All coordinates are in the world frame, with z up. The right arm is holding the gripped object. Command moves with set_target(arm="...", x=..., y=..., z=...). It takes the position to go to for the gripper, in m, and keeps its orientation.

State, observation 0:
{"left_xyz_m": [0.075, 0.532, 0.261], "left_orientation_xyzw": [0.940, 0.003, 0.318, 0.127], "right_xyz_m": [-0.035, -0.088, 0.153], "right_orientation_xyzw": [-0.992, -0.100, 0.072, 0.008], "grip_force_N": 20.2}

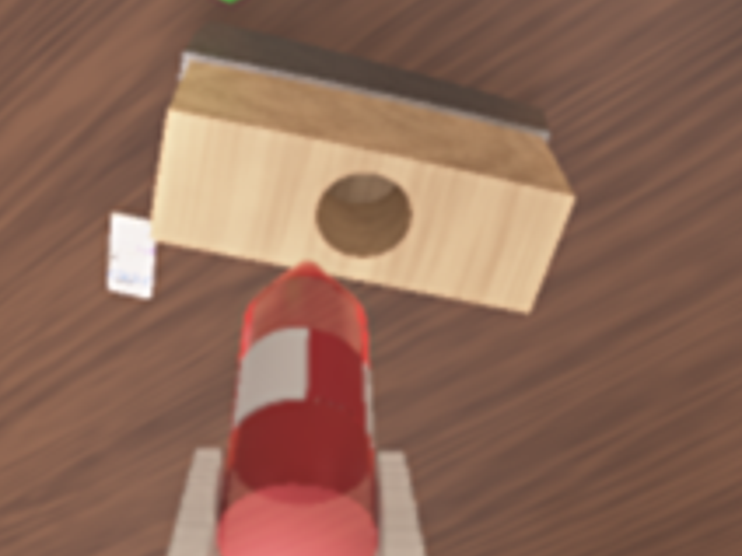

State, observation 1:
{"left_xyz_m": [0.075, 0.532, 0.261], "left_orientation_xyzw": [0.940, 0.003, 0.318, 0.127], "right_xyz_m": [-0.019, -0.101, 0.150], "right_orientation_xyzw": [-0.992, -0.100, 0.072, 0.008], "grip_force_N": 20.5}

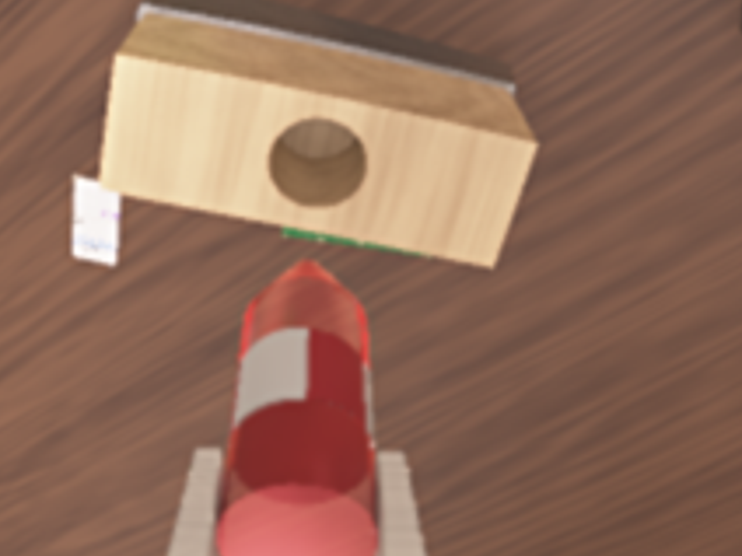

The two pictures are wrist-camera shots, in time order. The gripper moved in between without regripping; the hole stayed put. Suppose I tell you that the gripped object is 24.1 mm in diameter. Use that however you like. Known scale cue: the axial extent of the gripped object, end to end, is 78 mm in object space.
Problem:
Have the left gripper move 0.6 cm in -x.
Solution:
set_target(arm="left", x=0.069, y=0.532, z=0.261)
